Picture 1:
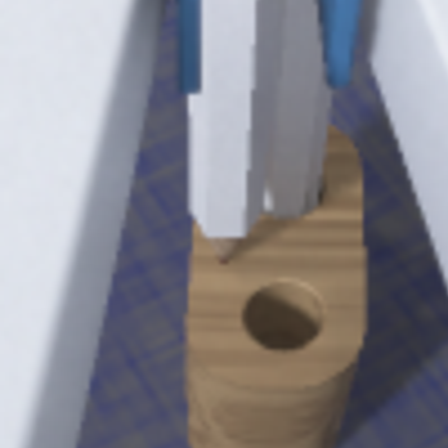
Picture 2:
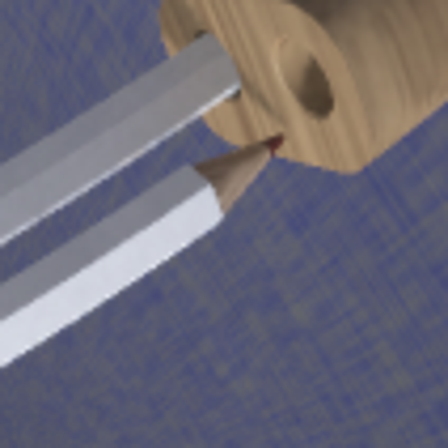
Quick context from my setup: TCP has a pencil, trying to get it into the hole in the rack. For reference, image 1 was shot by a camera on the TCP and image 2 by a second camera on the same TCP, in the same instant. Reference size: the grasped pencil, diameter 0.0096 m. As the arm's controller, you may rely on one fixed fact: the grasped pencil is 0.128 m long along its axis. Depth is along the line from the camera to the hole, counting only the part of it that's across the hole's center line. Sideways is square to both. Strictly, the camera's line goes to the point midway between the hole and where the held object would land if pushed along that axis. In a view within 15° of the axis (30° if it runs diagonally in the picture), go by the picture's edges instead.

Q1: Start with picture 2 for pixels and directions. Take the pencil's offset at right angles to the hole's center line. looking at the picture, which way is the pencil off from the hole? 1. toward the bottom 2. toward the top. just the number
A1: 1

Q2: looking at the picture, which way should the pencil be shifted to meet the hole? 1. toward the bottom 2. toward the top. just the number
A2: 2

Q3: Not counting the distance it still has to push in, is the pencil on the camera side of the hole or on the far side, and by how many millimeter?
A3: On the far side, 10.8 mm.

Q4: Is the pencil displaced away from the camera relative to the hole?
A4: Yes
